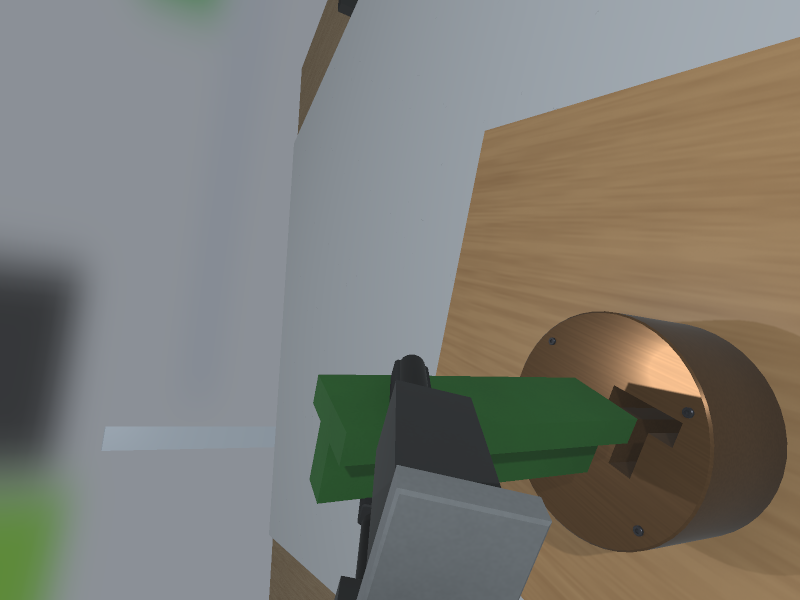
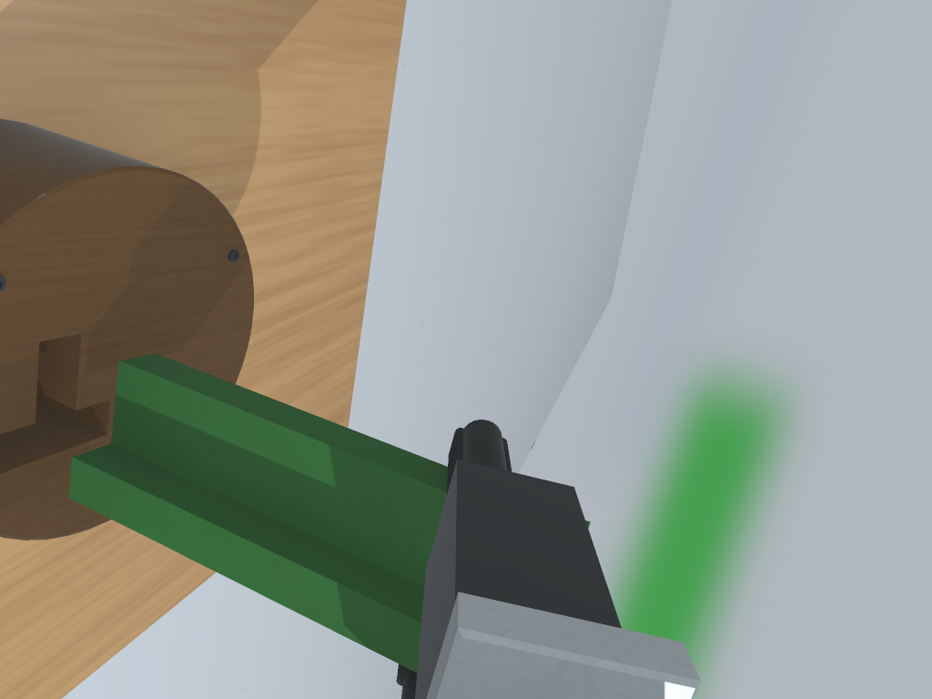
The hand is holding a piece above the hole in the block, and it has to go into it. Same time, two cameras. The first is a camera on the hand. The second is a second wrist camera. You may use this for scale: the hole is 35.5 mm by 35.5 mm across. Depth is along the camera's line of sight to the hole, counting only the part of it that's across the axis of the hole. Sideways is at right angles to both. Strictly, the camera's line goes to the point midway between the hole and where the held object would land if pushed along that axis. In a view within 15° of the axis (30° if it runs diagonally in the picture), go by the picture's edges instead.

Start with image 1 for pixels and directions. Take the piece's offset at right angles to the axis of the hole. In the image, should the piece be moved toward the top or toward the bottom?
Bottom

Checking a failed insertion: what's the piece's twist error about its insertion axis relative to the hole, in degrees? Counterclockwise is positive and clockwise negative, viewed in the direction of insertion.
-2.8°

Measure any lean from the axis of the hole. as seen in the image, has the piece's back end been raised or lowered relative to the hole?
it's been lowered.

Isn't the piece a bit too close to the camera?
No

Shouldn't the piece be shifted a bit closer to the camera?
Yes

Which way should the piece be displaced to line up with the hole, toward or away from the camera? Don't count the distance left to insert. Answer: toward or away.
toward
